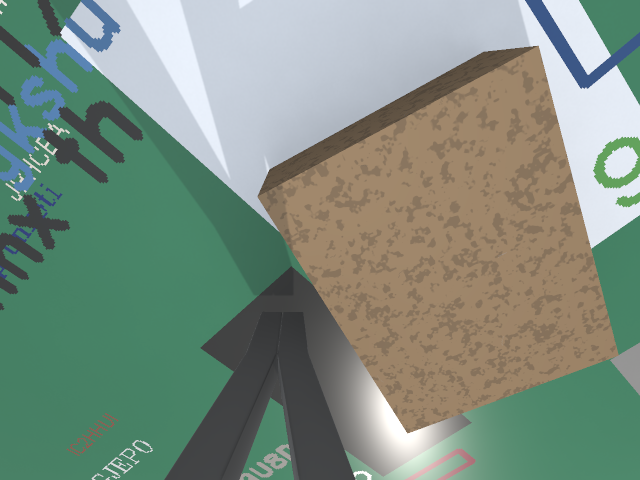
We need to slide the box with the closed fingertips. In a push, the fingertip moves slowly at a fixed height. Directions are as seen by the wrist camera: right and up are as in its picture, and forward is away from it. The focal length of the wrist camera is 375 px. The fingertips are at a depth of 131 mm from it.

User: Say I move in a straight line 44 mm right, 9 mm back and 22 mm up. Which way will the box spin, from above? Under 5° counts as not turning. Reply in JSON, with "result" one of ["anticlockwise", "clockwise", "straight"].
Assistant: {"result": "straight"}

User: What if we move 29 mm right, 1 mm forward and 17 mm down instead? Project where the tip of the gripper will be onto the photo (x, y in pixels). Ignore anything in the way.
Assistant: [366, 373]

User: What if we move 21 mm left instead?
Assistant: [221, 324]
